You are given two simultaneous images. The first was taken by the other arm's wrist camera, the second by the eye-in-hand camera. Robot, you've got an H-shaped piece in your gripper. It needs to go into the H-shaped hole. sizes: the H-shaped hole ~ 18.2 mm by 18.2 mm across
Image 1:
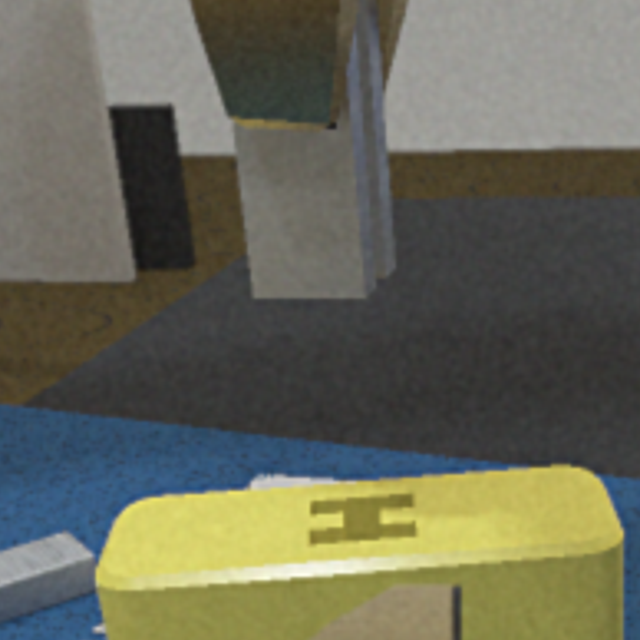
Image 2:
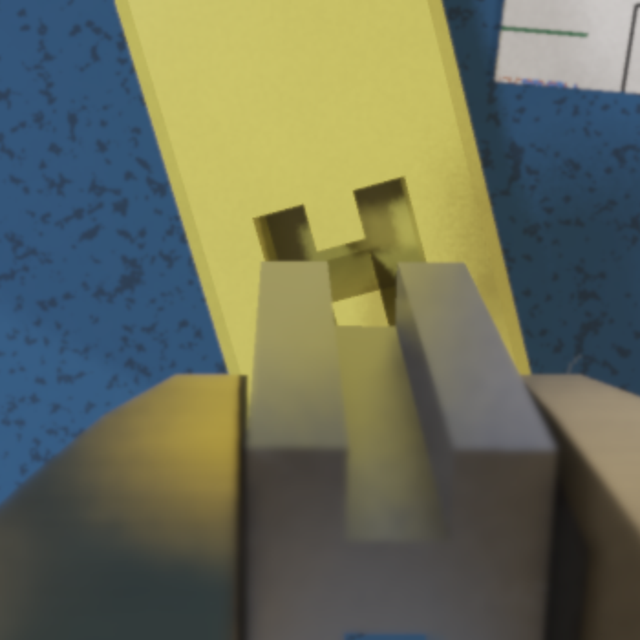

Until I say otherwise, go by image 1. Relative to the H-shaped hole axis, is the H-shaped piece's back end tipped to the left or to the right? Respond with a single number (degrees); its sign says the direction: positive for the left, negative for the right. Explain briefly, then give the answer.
Tip at (326, 282)
20 mm back along its center line: (313, 150)
If it were straight, that would be at (313, 150)
The difference has a component of 0.6 px to the right
At about 6.66 px/mm, that's 0.6 / 6.66 = 0.1 mm
Its back end leans asin(0.1 / 20) = 0° that way
Final answer: 0

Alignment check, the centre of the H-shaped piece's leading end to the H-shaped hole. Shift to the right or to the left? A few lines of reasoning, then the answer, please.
Tip at (326, 282), H-shaped hole at (362, 518)
Gap along the axis ≈ 40.8 mm
Pushed straight in, it lands at (350, 519)
Its miss has a component of 12.2 px to the left
Scale that way ≈ 5.84 px/mm
Offset = 12.2 / 5.84 = 2.1 mm
Final answer: Right

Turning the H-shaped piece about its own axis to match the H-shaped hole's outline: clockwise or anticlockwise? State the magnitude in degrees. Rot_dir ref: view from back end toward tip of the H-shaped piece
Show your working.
Across its tip, its midline runs from (272, 282) to (381, 283)
Matched to the H-shaped hole, that would run from (269, 286) to (383, 278)
So it's rolled about 16° clockwise
Final answer: 16° anticlockwise
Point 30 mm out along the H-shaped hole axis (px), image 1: (346, 348)
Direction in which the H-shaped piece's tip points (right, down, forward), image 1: [0.05, 0.89, 0.46]
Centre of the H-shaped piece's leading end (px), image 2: (359, 358)
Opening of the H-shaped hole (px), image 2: (348, 270)
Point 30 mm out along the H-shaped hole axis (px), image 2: (360, 345)
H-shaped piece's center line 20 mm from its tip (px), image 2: (372, 438)
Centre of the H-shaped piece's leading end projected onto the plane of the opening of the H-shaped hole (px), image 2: (342, 254)

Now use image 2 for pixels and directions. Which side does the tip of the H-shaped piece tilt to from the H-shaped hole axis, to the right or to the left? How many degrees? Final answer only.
0°
